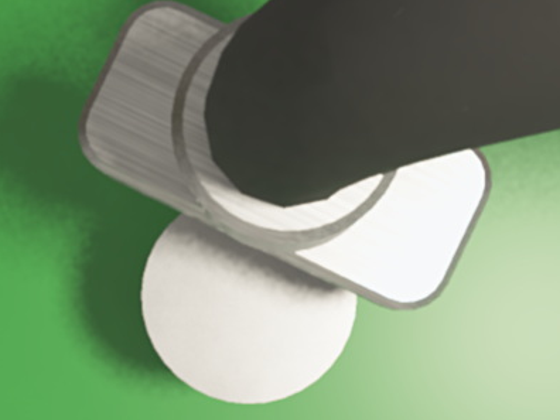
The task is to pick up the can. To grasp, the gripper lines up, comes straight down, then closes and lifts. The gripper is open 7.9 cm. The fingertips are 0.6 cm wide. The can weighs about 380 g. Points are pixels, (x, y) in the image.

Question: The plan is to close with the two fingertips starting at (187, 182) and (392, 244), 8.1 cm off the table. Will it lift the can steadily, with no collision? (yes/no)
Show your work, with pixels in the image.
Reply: Way in: clear.
The fingers overlap it by 2.9 cm from their tips.
They meet a corner or a slope.
That's too steep for friction to hold.
Answer: no
